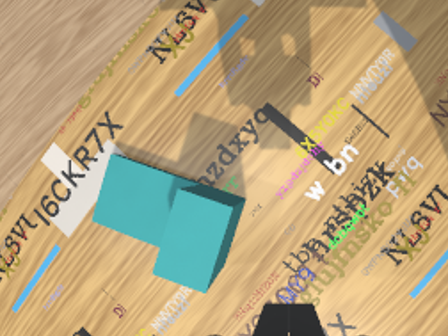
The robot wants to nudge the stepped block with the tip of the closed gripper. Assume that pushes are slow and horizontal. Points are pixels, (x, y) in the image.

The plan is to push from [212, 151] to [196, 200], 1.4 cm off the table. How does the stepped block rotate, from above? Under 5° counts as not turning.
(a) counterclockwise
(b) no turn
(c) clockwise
b
